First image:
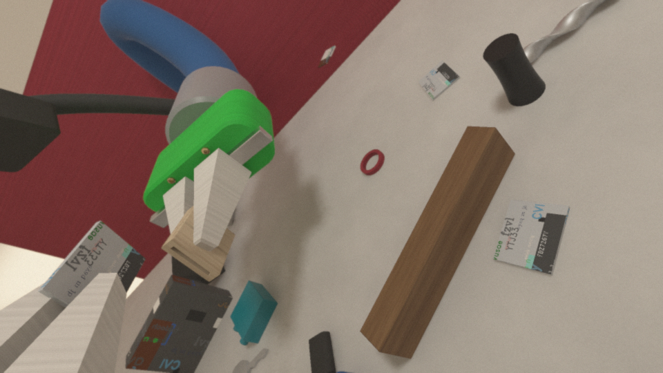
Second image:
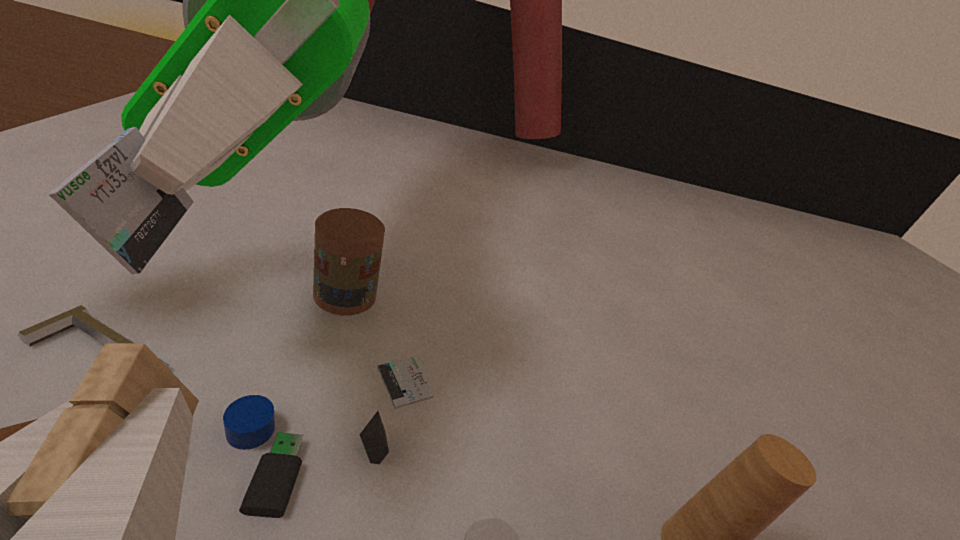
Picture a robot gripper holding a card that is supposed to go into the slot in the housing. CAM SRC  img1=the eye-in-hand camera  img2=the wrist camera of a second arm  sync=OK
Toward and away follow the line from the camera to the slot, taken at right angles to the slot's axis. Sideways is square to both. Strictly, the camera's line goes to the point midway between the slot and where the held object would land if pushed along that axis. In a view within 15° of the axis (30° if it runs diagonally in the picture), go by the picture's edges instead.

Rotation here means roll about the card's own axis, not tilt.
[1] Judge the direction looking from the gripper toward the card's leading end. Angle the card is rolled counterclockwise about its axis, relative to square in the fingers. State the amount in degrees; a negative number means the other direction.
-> +26

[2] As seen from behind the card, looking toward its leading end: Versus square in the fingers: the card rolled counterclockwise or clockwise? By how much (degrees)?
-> counterclockwise, 26 deg

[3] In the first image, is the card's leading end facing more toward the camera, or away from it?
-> away
